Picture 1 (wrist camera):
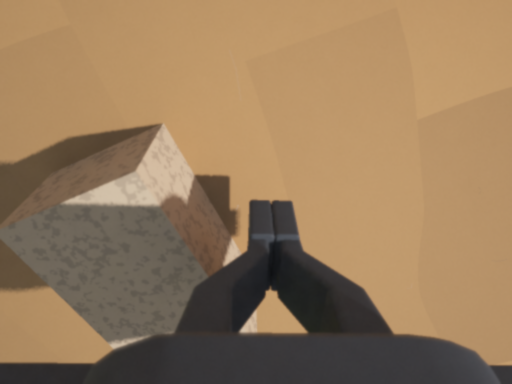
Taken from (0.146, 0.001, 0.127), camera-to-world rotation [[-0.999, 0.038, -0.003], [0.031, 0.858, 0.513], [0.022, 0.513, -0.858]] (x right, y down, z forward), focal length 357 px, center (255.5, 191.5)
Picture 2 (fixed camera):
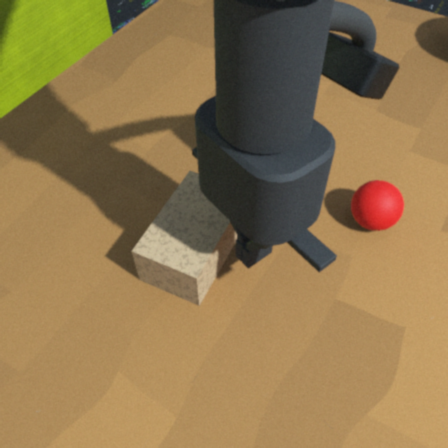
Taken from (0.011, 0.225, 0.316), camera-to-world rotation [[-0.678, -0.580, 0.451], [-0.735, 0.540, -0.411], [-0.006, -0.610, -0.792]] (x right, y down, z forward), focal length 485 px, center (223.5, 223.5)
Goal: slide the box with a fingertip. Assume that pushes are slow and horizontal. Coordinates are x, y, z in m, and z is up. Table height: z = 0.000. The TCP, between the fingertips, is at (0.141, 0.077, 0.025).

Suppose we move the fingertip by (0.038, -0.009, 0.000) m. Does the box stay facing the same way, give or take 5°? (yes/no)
no

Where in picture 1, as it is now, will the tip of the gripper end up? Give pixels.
(157, 211)

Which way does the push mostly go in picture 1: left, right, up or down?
left

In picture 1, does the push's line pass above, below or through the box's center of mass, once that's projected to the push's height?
Above it

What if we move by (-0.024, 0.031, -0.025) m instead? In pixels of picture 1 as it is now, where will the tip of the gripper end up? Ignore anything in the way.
(320, 246)

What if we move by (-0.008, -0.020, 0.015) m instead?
(297, 202)
